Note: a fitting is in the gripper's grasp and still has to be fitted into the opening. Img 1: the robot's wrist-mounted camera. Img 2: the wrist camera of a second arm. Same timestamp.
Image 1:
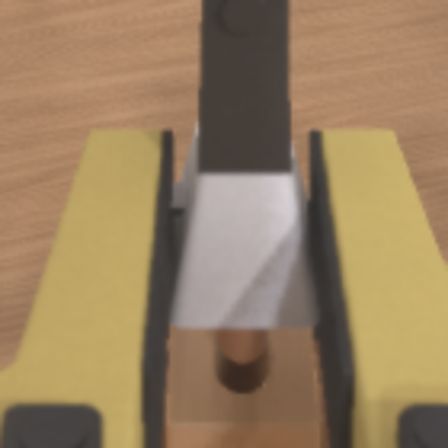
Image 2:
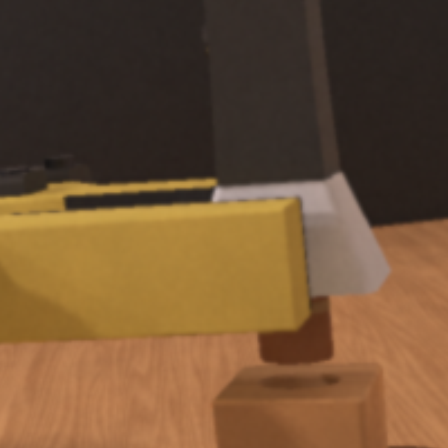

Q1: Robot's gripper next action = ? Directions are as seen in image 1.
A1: It's lined up and straight, so push it straight in.
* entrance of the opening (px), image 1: (242, 357)
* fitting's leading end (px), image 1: (242, 333)
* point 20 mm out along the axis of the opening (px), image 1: (243, 187)
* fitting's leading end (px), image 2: (297, 358)
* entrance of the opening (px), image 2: (299, 380)
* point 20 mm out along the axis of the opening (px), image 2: (284, 224)
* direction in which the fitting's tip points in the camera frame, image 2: [0.08, 0.95, 0.30]
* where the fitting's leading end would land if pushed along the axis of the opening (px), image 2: (299, 380)
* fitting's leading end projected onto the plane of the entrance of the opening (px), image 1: (242, 357)
